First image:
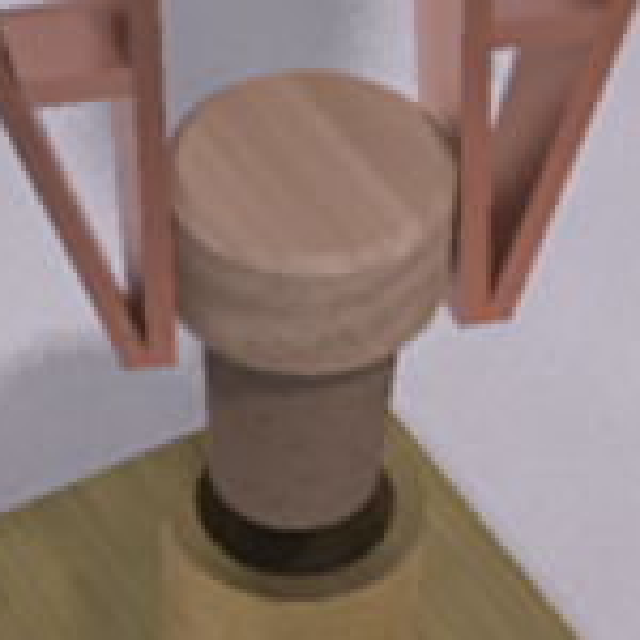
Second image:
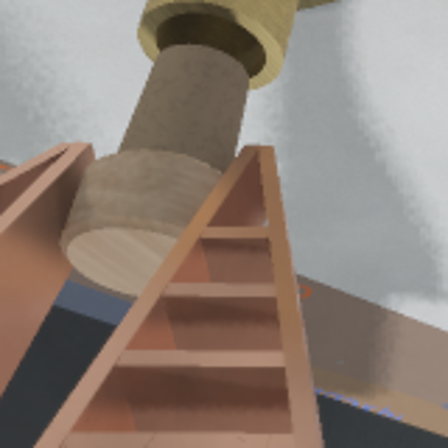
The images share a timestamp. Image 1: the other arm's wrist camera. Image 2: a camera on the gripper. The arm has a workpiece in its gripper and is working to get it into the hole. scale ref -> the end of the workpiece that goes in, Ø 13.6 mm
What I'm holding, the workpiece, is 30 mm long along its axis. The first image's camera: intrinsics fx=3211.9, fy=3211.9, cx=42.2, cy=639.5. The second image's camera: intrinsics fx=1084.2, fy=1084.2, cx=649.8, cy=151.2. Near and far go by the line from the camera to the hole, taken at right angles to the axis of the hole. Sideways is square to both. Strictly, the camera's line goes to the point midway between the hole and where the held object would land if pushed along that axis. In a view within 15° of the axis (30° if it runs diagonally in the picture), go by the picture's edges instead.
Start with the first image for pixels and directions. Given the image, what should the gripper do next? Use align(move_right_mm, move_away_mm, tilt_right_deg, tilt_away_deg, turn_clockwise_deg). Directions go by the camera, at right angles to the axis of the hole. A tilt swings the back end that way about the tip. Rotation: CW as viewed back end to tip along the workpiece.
align(0.2, 0.3, 0, 0, 0)
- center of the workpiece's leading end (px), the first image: x=294, y=463
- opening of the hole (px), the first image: x=294, y=499
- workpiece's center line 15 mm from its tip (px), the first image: x=301, y=318
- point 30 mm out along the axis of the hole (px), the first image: x=310, y=201
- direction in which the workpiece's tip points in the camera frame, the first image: [0.03, 0.61, 0.79]
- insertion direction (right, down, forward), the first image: [0.03, 0.61, 0.79]
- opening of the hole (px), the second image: x=211, y=49
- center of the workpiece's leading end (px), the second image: x=202, y=74
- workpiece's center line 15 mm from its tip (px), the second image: x=175, y=164
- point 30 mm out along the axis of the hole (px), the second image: x=154, y=236
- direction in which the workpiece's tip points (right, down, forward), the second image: [-0.01, -0.81, 0.58]
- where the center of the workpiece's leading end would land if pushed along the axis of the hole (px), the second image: x=210, y=50
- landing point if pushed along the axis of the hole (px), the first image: x=292, y=502
